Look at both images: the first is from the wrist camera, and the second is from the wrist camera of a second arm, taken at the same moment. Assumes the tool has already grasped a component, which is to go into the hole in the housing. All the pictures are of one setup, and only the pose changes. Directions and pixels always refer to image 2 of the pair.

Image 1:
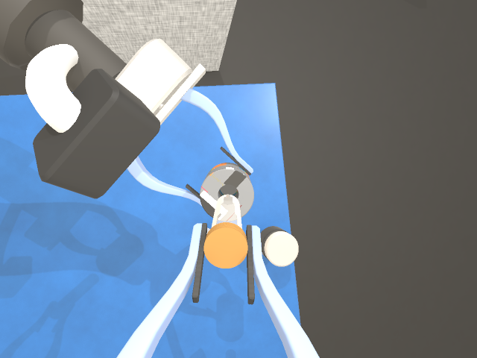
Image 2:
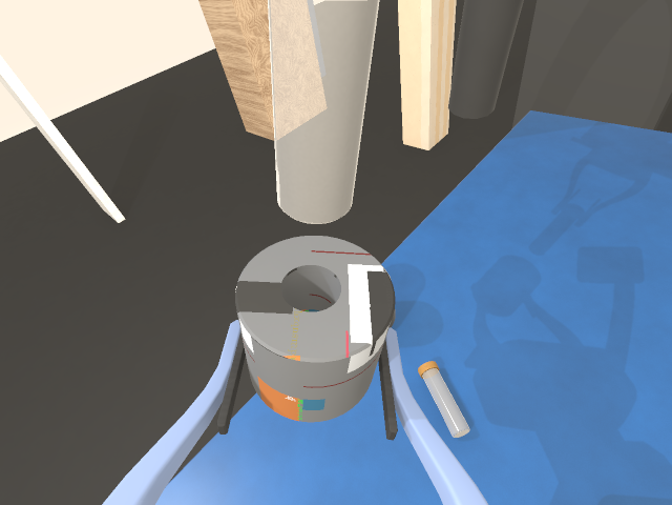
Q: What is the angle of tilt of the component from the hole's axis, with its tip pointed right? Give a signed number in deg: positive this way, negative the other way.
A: 0.0
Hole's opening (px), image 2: [311, 287]
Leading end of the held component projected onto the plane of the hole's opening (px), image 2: [311, 287]
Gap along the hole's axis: 28.7 mm

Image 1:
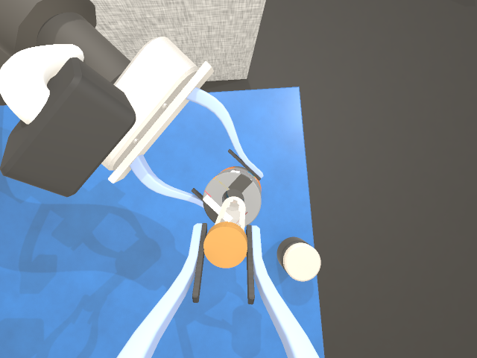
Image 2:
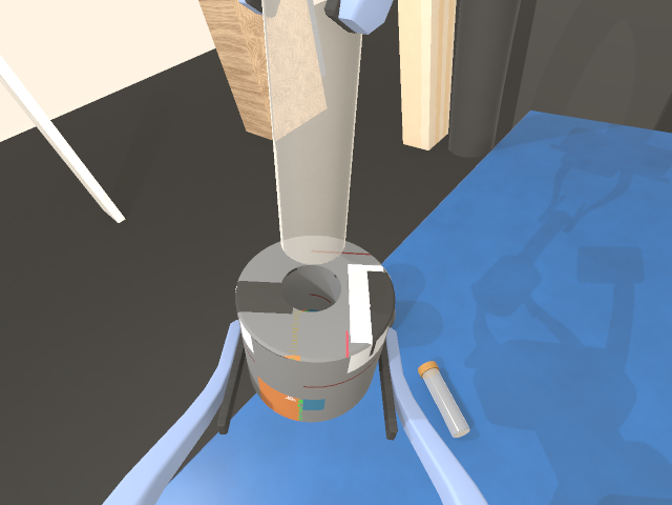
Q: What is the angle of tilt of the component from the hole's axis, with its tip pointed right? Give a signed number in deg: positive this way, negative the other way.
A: 1.8
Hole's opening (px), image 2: [311, 287]
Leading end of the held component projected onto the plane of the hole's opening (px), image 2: [311, 279]
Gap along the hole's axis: 13.4 mm
